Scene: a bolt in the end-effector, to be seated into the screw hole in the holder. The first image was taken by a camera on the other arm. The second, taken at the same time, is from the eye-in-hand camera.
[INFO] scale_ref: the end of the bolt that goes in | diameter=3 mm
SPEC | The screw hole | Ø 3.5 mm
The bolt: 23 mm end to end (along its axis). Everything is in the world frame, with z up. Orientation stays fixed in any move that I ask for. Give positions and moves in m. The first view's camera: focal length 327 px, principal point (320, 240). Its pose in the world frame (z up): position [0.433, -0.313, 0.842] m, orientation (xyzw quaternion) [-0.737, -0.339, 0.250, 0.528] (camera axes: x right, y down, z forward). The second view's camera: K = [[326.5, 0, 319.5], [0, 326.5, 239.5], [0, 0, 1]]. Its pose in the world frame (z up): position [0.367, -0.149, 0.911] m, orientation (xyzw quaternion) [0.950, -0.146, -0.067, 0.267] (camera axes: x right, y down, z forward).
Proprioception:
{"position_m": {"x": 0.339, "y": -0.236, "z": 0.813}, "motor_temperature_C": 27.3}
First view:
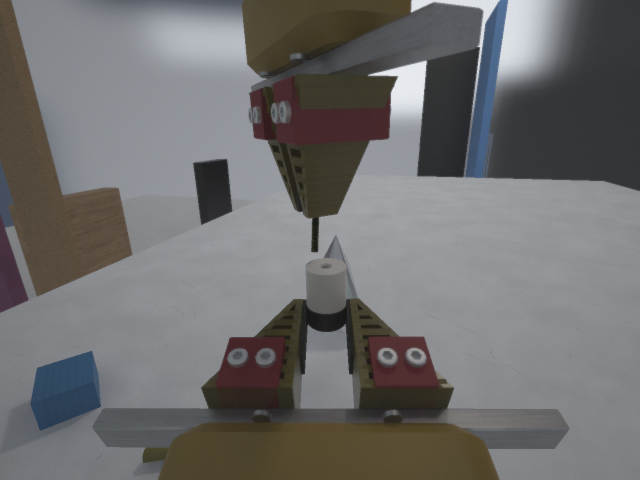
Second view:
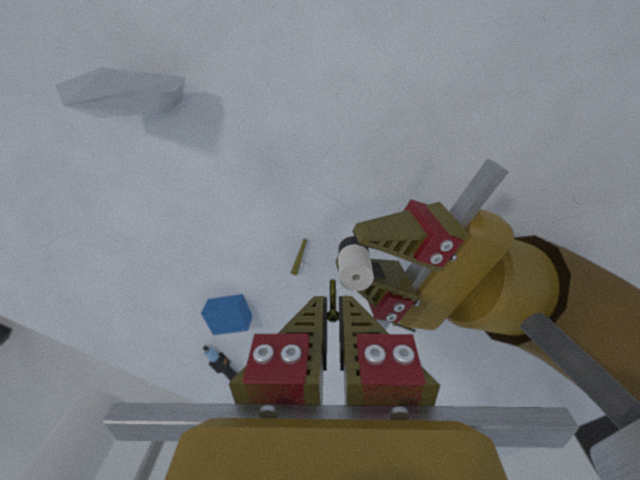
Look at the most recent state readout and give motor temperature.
27.3 C
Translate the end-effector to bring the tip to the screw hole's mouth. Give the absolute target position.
{"x": 0.349, "y": -0.239, "z": 0.811}
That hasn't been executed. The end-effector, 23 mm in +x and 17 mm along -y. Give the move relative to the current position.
{"x": 0.023, "y": -0.017, "z": 0.000}
